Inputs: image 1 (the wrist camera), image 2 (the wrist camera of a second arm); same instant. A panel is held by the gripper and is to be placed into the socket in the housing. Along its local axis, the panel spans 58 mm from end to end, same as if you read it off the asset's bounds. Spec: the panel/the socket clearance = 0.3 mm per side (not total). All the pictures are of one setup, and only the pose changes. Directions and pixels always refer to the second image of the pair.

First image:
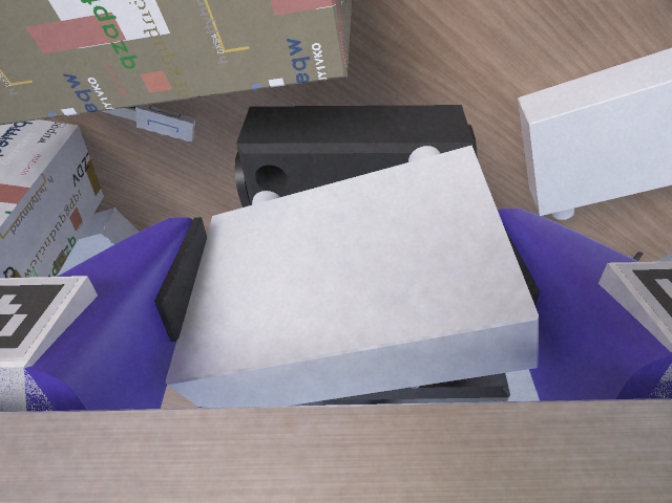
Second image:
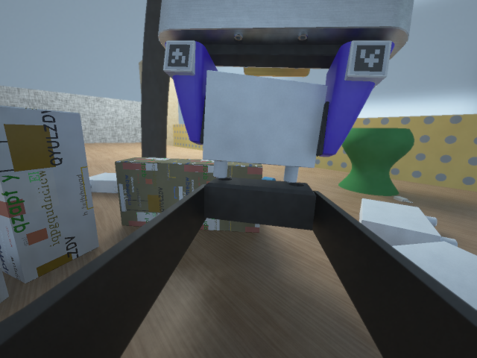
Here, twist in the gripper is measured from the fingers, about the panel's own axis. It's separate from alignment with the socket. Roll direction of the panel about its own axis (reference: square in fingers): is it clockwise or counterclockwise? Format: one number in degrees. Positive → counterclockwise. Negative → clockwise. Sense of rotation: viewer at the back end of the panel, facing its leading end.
+17
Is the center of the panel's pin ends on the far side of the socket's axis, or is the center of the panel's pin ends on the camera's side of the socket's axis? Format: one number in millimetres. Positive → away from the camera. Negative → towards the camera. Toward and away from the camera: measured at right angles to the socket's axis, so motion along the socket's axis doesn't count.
+0.5
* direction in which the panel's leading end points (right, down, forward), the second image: [-0.09, 0.98, 0.19]

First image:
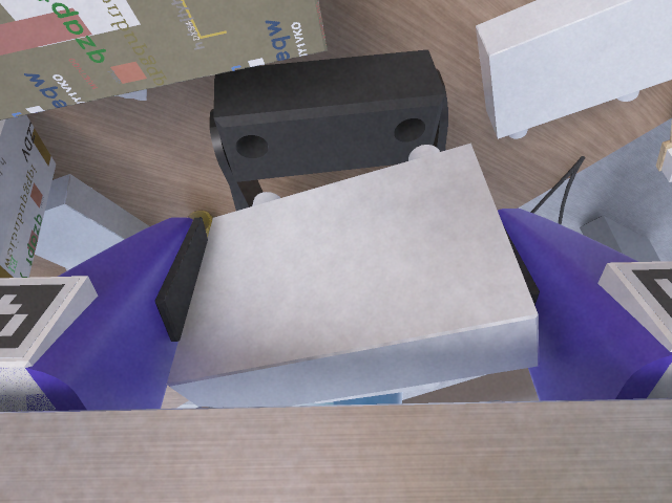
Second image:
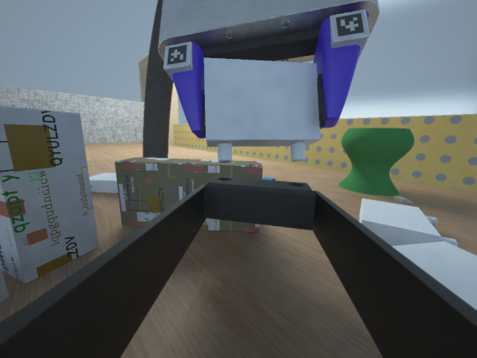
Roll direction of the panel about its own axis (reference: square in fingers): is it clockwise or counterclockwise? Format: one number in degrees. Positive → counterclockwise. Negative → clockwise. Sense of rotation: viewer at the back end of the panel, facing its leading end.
+18
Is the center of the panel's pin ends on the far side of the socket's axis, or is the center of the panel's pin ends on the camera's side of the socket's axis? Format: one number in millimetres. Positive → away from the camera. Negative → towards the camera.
-3.0
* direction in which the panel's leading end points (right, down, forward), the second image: [0.03, 1.00, -0.05]

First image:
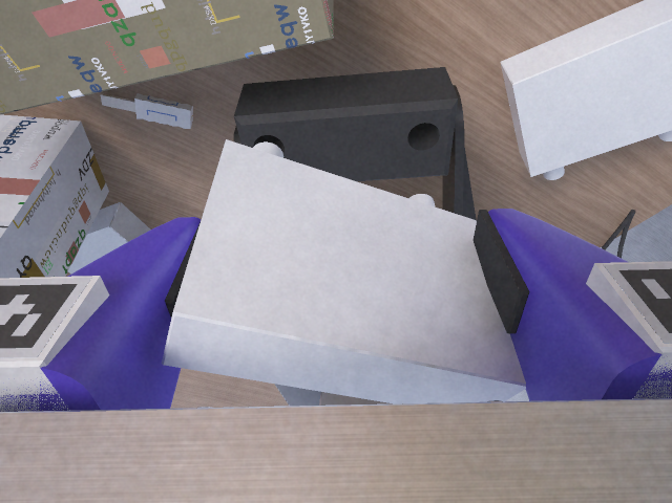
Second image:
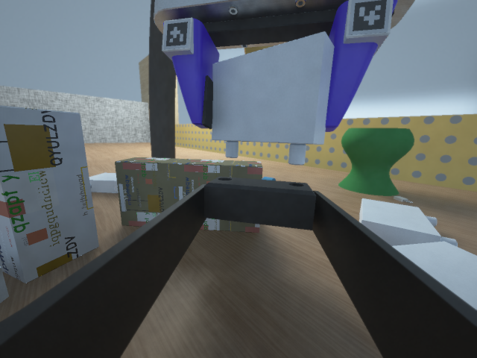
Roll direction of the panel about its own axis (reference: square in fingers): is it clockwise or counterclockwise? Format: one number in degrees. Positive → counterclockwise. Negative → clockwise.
-24
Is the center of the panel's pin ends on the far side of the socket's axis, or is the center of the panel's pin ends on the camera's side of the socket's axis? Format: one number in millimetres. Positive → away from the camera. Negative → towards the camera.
-3.1
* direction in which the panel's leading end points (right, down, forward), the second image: [-0.04, 0.98, 0.18]

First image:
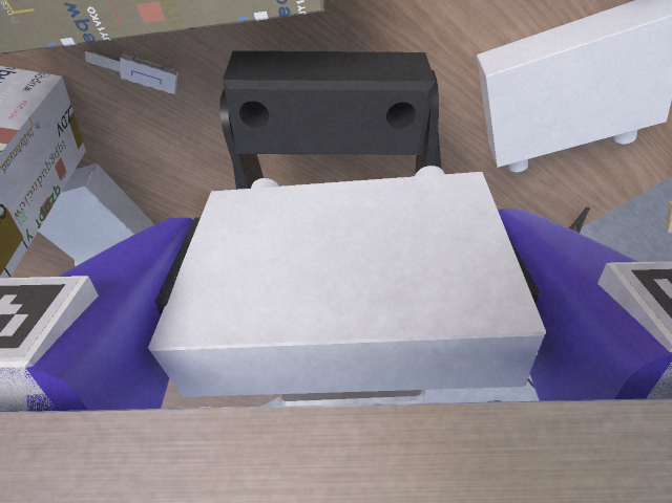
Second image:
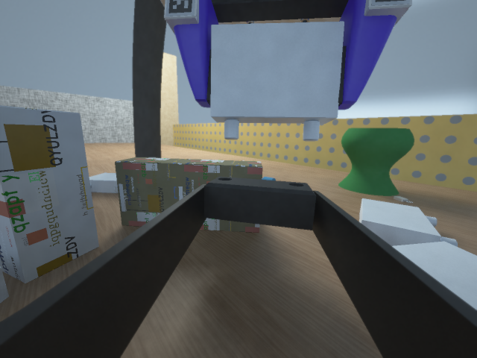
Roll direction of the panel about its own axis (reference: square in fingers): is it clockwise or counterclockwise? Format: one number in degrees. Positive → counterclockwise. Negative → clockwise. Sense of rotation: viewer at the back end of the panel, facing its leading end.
+4
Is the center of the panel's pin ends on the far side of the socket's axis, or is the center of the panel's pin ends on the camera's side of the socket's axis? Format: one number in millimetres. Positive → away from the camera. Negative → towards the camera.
-5.9
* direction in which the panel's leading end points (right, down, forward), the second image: [-0.02, 0.99, 0.10]

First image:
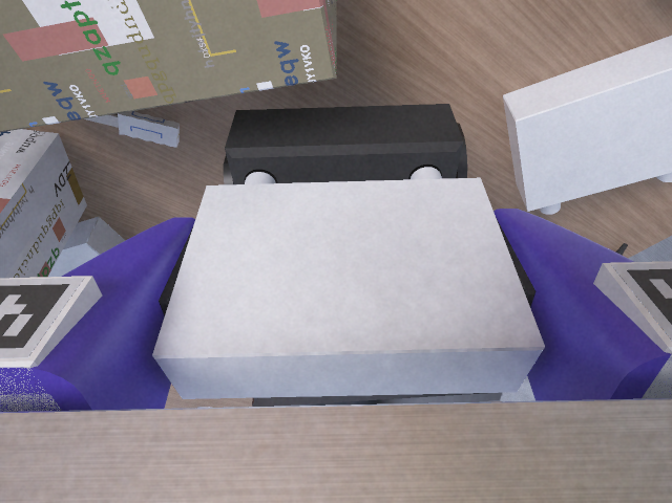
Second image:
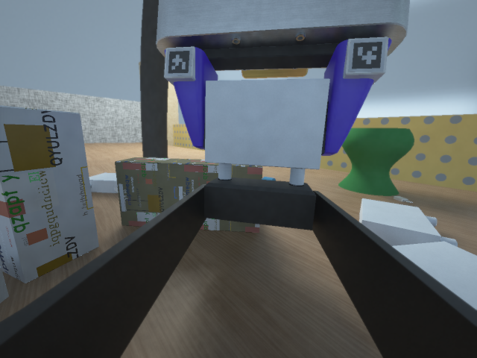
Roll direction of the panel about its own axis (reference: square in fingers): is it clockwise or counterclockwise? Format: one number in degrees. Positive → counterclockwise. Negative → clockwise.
0
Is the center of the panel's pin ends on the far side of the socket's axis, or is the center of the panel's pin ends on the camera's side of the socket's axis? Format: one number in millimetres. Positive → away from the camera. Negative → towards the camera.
0.0
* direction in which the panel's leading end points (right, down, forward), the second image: [-0.04, 0.98, 0.18]
